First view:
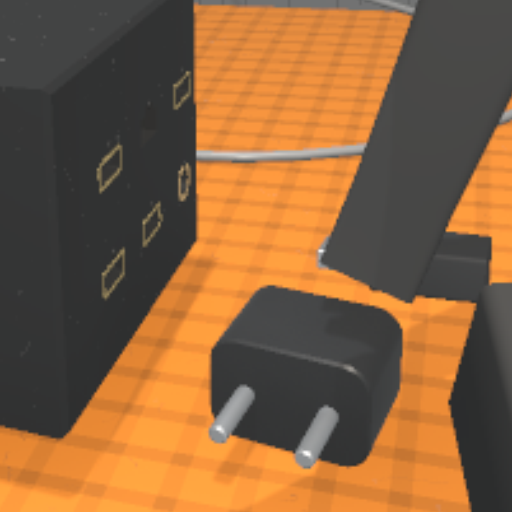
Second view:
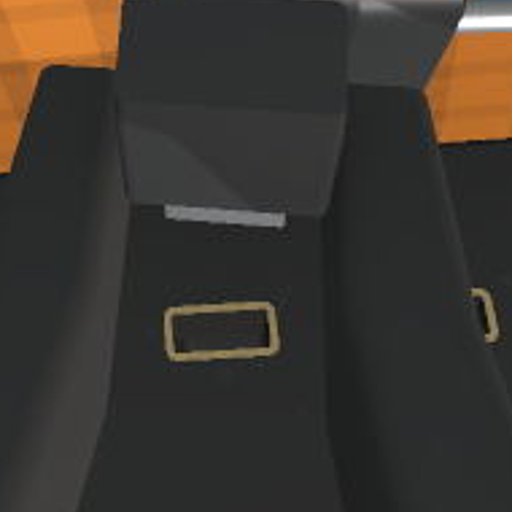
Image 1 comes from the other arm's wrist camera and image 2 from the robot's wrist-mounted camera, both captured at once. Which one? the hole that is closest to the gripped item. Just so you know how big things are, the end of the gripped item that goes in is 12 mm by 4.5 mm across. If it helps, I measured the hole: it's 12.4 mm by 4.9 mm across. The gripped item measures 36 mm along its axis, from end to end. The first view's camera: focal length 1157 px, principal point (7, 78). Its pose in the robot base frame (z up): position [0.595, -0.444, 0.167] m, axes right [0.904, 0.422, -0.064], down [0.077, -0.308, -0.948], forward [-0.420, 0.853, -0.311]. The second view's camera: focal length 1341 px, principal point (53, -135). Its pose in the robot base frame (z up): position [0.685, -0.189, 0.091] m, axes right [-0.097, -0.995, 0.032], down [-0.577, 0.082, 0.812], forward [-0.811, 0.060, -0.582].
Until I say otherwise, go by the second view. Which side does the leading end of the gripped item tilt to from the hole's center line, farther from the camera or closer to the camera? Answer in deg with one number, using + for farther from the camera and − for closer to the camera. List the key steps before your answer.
Leading end at (225, 202)
30 mm back along its center line: (230, 80)
If it were straight, that would be at (227, 70)
The difference has a component of 10.5 px closer to the camera
At about 10.71 px/mm, that's 10.5 / 10.71 = 1.0 mm
Its tail end leans asin(1.0 / 30) = 2° that way, so its leading end points farther from the camera
Answer: 2
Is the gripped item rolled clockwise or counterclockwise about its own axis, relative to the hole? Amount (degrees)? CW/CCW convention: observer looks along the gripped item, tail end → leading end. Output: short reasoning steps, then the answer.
Across its leading end, its midline runs from (166, 197) to (284, 206)
Matched to the hole, that would run from (166, 206) to (283, 198)
So it's rolled about 8° clockwise
Answer: 8 degrees clockwise
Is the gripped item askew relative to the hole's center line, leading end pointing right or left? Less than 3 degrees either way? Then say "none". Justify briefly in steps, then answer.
Leading end at (225, 202)
30 mm back along its center line: (230, 80)
If it were straight, that would be at (227, 70)
The difference has a component of 3.0 px right
At about 11.93 px/mm, that's 3.0 / 11.93 = 0.3 mm
Its tail end leans asin(0.3 / 30) = 1° that way, so its leading end points left
Answer: none
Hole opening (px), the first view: (152, 224)
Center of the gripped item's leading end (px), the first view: (322, 251)
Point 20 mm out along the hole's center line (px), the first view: (231, 234)
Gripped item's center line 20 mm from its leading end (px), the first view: (412, 261)
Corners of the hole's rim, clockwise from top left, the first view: (159, 205), (159, 222), (144, 243), (143, 225)
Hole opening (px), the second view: (220, 330)
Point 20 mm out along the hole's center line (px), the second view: (221, 279)
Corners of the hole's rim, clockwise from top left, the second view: (170, 314), (267, 308), (272, 347), (173, 353)
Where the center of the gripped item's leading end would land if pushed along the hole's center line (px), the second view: (222, 323)
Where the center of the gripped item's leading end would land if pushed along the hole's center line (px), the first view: (151, 227)
